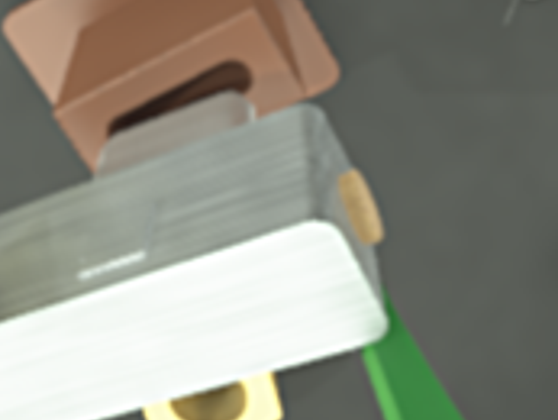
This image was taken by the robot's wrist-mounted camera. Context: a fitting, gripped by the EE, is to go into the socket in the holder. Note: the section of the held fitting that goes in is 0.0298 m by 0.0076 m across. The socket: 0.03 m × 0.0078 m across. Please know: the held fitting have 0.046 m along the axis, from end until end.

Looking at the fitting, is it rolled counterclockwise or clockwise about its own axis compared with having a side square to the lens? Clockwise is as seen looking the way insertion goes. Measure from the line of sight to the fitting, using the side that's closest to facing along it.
Counterclockwise
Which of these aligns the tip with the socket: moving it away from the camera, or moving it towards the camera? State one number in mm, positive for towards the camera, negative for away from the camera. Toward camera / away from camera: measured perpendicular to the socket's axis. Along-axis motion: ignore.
2.3
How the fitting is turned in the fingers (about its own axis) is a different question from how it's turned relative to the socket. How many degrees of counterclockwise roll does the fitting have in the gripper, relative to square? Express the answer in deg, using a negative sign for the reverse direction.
26.9
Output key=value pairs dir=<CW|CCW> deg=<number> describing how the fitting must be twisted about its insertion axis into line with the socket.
dir=CCW deg=3.1
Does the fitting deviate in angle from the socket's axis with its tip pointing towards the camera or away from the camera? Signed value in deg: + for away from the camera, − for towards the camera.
-4.4
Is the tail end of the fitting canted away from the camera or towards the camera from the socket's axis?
Away
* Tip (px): [177, 130]
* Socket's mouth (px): [178, 106]
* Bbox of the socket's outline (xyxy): [106, 59, 253, 151]
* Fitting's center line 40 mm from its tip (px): [150, 306]
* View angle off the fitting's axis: 35.0°
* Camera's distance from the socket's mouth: 15.1 cm
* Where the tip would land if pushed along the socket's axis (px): [177, 117]
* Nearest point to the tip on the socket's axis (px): [178, 118]
